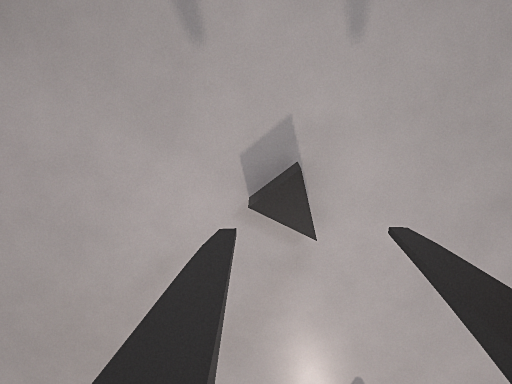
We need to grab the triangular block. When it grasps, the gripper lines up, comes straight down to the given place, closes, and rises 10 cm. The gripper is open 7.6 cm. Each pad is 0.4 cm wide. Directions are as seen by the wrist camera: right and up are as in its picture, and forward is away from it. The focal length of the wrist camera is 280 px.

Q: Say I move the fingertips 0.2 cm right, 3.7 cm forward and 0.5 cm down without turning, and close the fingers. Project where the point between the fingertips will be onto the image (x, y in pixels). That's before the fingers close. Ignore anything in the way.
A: [303, 230]

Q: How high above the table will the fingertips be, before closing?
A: 2.0 cm

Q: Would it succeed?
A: No
